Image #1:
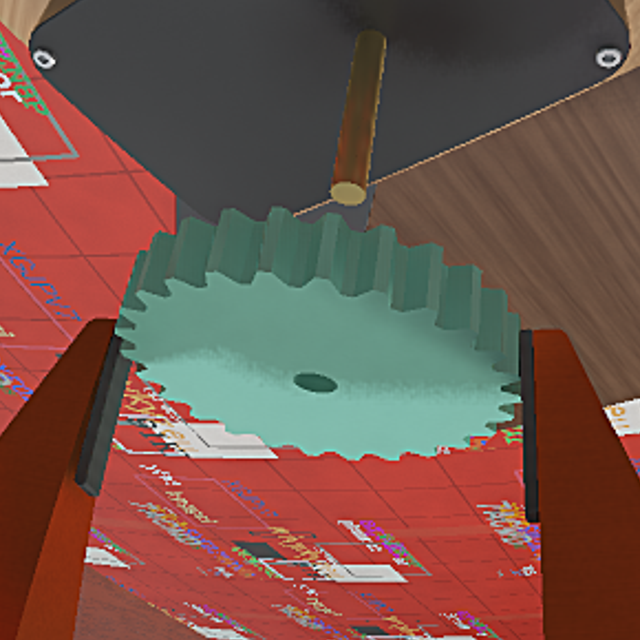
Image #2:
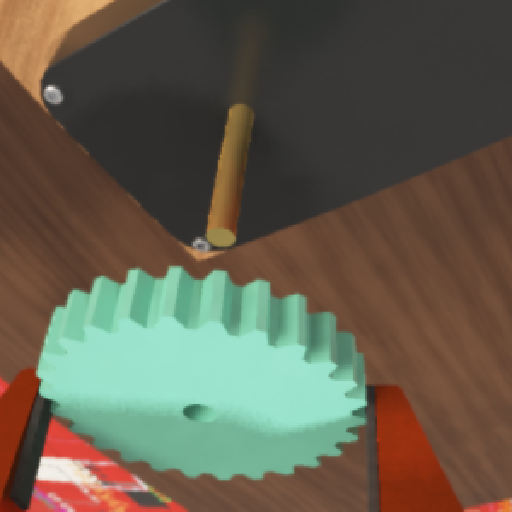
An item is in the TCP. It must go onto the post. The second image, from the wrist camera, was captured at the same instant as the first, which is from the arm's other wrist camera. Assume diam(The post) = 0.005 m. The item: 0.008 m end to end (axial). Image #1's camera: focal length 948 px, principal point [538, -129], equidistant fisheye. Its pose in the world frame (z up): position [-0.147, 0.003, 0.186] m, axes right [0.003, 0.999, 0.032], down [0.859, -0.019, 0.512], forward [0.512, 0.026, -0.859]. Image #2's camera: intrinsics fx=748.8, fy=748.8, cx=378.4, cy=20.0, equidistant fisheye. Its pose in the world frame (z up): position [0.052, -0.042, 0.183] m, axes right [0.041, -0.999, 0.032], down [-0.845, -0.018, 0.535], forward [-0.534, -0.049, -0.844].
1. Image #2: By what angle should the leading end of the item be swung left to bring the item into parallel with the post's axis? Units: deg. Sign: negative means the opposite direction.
-1

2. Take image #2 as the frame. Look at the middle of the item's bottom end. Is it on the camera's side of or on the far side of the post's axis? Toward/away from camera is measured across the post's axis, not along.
far side

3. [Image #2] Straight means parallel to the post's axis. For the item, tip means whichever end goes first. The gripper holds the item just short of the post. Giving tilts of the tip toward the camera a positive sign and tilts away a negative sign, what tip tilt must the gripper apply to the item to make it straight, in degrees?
+2°

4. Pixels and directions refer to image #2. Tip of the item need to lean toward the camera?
Yes
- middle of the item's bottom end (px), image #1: [324, 325]
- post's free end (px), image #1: [348, 194]
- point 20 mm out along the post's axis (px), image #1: [331, 312]
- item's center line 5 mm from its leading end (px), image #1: [318, 360]
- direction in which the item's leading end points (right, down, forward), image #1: [0.00, -0.54, 0.84]
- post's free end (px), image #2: [220, 237]
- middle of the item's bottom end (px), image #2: [204, 367]
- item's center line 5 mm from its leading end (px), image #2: [201, 395]
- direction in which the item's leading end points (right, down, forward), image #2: [-0.06, -0.51, 0.86]
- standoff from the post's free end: 24.0 mm
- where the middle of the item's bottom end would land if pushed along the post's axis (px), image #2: [222, 249]
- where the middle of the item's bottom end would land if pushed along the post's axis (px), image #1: [345, 179]
